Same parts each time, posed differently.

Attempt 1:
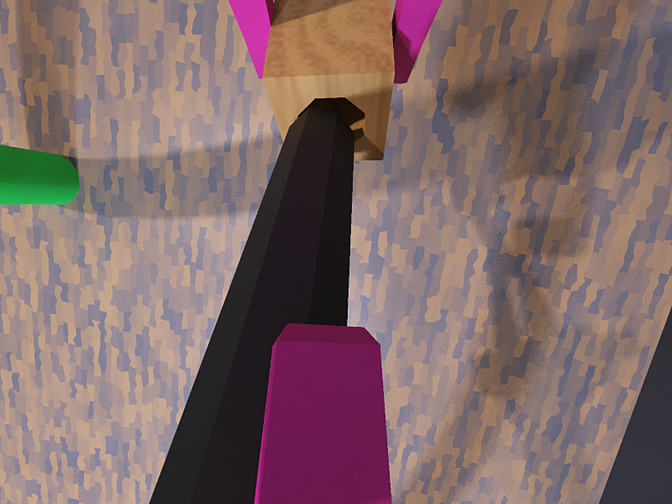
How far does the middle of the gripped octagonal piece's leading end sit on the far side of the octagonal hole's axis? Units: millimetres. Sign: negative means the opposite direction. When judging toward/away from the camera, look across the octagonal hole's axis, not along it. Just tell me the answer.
1.4

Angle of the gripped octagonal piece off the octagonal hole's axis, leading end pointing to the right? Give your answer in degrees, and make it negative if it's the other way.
4

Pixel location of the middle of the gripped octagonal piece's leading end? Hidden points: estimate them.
(321, 142)

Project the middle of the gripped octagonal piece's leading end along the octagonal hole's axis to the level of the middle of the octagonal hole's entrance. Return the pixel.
(322, 129)

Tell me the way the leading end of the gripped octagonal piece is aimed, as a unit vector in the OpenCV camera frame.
[0.06, -0.74, 0.67]

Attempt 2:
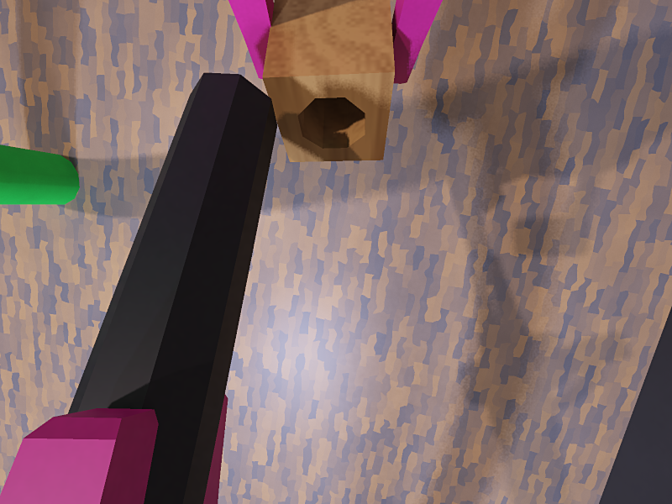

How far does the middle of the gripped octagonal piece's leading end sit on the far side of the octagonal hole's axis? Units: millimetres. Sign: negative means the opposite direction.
-7.4

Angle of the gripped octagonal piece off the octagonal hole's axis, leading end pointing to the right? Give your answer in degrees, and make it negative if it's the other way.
3

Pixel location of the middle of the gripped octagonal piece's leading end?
(235, 110)

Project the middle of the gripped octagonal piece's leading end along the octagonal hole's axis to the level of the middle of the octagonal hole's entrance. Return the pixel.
(241, 81)

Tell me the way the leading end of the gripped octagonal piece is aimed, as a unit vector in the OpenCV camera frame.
[0.06, -0.91, 0.40]

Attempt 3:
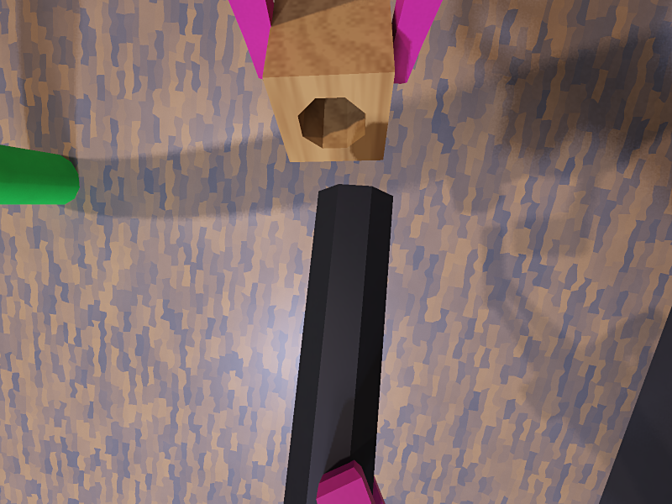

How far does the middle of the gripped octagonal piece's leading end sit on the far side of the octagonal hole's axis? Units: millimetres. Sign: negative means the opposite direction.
-0.6

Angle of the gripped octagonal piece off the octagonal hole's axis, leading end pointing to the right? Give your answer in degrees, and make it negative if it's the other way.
4

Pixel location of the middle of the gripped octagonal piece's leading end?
(355, 198)

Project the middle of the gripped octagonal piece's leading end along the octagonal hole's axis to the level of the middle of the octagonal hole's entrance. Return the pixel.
(355, 124)

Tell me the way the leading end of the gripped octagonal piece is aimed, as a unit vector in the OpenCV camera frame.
[0.10, -0.98, 0.16]
